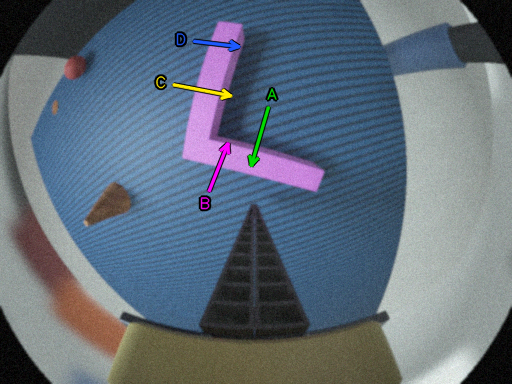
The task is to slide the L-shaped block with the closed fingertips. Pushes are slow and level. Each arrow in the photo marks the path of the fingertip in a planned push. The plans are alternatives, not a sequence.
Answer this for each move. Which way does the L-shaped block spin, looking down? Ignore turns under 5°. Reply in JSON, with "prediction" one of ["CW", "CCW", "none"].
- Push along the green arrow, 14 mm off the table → {"prediction": "CW"}
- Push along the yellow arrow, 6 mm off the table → {"prediction": "CW"}
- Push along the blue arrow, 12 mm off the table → {"prediction": "CW"}
